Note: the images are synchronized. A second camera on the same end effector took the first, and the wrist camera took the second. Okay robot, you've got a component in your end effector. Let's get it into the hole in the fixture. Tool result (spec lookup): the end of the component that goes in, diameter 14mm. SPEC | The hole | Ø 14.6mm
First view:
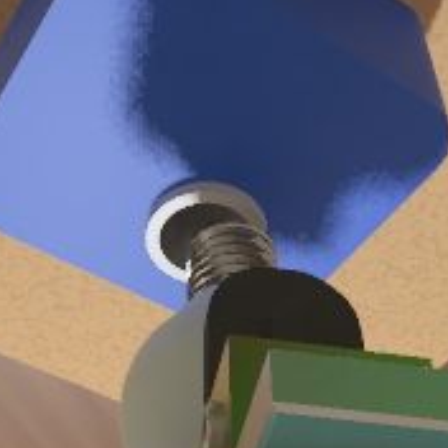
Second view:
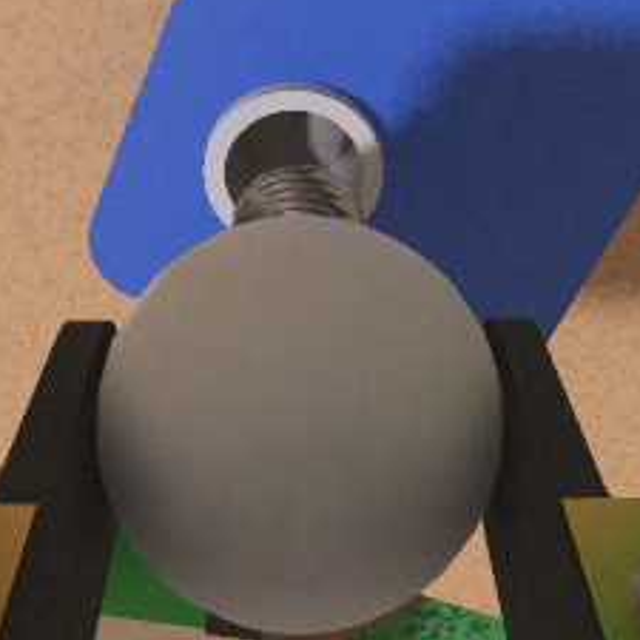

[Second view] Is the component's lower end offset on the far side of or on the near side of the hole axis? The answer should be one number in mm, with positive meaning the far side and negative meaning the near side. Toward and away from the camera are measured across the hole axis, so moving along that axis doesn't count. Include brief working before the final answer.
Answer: The second view: leading end at [298, 221], hole at [293, 174]
The first view: leading end at [232, 253], hole at [206, 240]
Let g be the gap along the axis, d the offset away from the second view's camera, and s the offset to the right in the second view
s ≈ 0.5 mm
In the second view it looks 4.9 mm out along the axis: 0.43 g + 0.9 d = 4.9
In the first view it looks 2.1 mm out along the axis: 0.65 g + 0.14 d - 0.75 s = 2.1
Solving: g = 2.9 mm, d = 4.0 mm
Answer: 4.0
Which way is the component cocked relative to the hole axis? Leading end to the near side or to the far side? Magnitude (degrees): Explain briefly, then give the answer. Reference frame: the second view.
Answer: Leading end at [298, 221]
30 mm back along its center line: [300, 400]
If it were straight, that would be at [298, 401]
The difference has a component of 1.4 px to the near side
At about 10.27 px/mm, that's 1.4 / 10.27 = 0.1 mm
Its rear end leans asin(0.1 / 30) = 0° that way
Answer: 0°
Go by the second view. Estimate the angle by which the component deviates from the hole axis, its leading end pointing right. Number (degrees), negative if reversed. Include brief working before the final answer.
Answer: Leading end at [298, 221]
30 mm back along its center line: [300, 400]
If it were straight, that would be at [298, 401]
The difference has a component of 2.0 px right
At about 12.72 px/mm, that's 2.0 / 12.72 = 0.2 mm
Its rear end leans asin(0.2 / 30) = 0° that way
Answer: 0
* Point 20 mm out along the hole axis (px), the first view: [206, 332]
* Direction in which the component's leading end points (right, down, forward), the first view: [0.01, -0.74, 0.67]
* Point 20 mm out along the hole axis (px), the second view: [292, 273]
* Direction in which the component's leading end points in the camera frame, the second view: [-0.03, -0.44, 0.90]
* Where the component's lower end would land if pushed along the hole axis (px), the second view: [298, 208]
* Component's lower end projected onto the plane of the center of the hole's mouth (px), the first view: [231, 241]
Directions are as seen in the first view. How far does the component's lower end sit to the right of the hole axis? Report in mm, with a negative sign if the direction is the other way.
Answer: 4.0
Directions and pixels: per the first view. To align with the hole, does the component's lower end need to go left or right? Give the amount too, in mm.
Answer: 4.0 mm left
